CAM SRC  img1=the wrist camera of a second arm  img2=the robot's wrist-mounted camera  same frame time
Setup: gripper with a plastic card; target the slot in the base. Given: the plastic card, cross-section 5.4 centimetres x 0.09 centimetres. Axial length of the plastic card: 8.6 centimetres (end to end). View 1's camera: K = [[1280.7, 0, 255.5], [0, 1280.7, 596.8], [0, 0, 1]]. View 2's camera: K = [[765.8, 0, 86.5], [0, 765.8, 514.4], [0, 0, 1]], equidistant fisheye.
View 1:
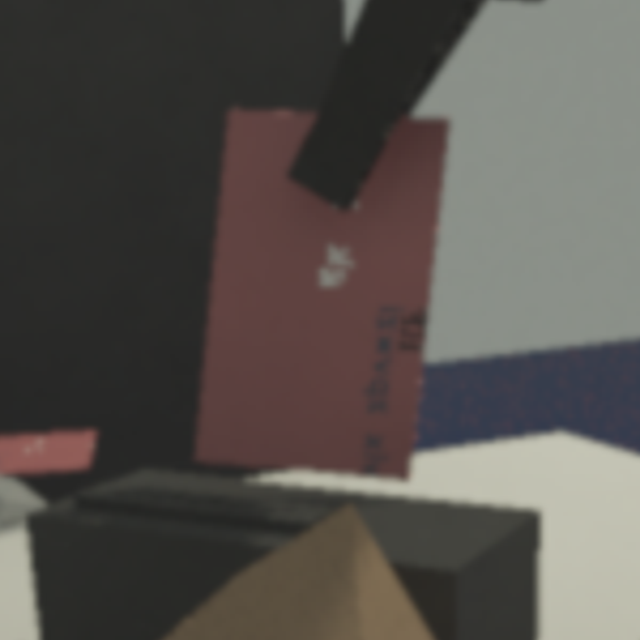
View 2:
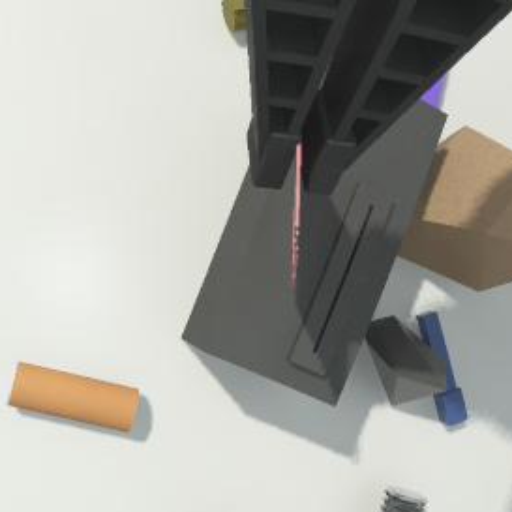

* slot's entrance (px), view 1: (199, 500)
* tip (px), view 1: (300, 471)
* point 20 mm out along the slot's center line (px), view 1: (193, 417)
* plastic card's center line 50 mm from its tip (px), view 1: (322, 265)
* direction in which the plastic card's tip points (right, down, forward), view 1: [-0.10, 0.99, 0.08]
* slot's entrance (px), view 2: (344, 278)
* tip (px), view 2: (295, 209)
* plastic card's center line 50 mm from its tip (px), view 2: (297, 172)
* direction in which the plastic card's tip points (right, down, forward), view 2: [0.25, -0.20, 0.95]
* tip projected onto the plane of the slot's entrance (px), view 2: (293, 210)
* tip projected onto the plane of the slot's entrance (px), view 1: (301, 481)
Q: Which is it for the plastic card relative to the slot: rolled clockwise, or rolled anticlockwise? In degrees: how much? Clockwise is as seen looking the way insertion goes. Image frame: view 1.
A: anticlockwise, 19°
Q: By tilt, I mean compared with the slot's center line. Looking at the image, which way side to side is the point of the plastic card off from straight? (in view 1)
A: Left
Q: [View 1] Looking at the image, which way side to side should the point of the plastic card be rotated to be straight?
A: Right
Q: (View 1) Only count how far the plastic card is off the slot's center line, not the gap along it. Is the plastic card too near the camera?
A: No
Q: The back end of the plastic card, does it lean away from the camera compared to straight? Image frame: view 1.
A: Yes
